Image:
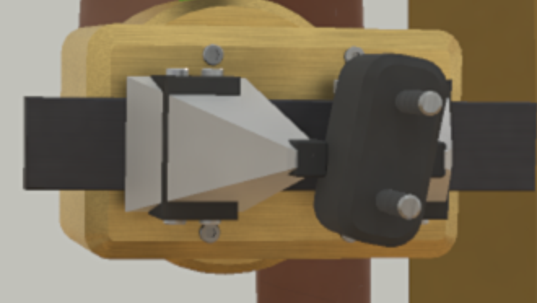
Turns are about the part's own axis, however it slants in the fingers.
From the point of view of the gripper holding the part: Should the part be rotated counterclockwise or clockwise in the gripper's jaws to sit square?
Clockwise
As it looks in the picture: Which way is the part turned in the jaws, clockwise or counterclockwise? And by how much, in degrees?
10° clockwise
